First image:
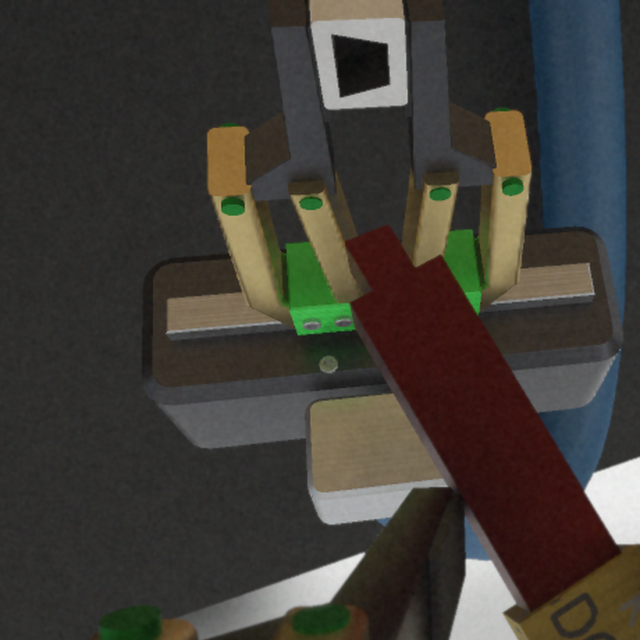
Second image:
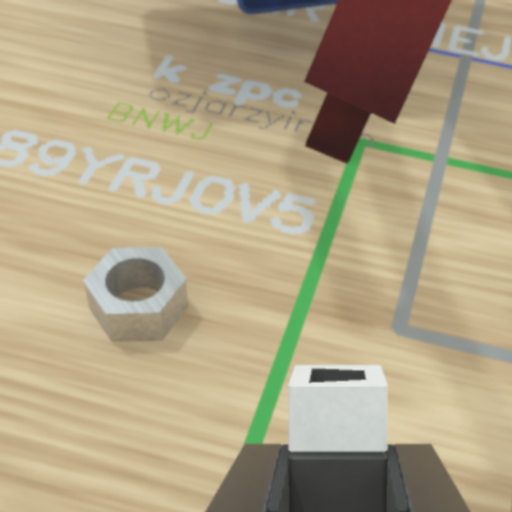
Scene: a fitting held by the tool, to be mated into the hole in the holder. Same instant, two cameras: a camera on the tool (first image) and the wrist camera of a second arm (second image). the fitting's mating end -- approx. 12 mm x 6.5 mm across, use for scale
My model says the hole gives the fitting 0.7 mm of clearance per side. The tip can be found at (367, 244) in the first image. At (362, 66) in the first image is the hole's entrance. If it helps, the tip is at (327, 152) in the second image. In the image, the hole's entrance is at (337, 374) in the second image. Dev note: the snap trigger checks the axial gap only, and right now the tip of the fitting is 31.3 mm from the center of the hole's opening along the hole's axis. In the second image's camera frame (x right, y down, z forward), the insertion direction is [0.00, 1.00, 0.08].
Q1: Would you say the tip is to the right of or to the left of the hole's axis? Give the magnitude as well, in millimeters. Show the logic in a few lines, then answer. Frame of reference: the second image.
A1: Tip at (327, 152), hole at (337, 374)
Gap along the axis ≈ 31.3 mm
Pushed straight in, it lands at (327, 373)
Its miss has a component of 10.7 px to the left
Scale that way ≈ 7.02 px/mm
Offset = 10.7 / 7.02 = 1.5 mm
Answer: Left, 1.5 mm
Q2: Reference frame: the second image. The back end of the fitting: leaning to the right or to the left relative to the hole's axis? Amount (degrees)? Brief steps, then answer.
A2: Tip at (327, 152)
10 mm back along its center line: (356, 84)
If it were straight, that would be at (326, 79)
The difference has a component of 29.6 px to the right
At about 7.23 px/mm, that's 29.6 / 7.23 = 4.1 mm
Its back end leans asin(4.1 / 10) = 24° that way, so its tip points to the left
Answer: Right, 24 deg
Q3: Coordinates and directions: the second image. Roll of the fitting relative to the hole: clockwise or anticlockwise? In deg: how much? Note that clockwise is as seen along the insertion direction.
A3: Anticlockwise, 2 deg
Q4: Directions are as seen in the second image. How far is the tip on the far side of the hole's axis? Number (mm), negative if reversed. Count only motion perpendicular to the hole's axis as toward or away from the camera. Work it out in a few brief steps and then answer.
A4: The second image: tip at (327, 152), hole at (337, 374)
The first image: tip at (367, 244), hole at (362, 66)
Let g be the gap along the axis, d the offset away from the second image's camera, and s the offset to the right in the second image
s ≈ -1.5 mm
In the second image it looks 31.1 mm out along the axis: 0.99 g + 0.16 d = 31.1
In the first image it looks 22.8 mm out along the axis: 0.75 g - 0.66 d - 0.01 s = 22.8
Solving: g = 31.3 mm, d = 1.0 mm
Answer: 1.0
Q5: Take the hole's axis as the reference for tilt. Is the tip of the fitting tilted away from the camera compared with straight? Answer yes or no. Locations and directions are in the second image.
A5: yes
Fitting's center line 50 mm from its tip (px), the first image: (563, 573)
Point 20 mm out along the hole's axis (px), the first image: (373, 178)
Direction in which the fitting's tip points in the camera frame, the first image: [-0.52, -0.85, 0.12]
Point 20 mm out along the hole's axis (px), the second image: (337, 233)
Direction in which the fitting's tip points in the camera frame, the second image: [-0.41, 0.87, 0.26]
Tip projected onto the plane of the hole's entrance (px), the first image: (351, 60)
